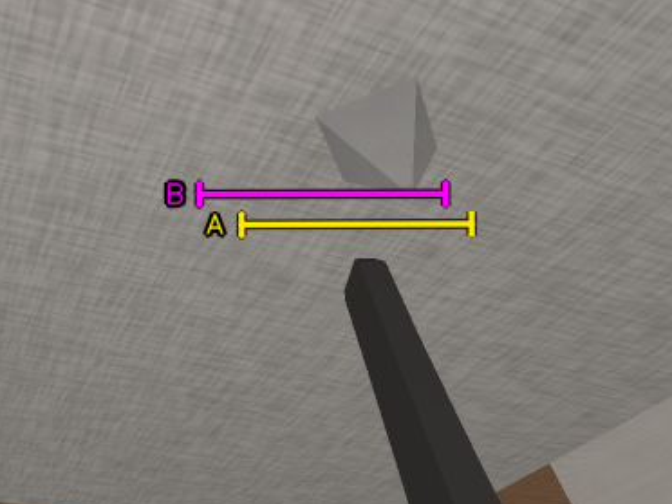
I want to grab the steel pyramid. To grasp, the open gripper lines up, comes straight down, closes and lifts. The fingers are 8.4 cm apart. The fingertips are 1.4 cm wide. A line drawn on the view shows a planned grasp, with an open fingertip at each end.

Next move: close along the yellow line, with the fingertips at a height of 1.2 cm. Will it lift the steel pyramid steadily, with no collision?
No.
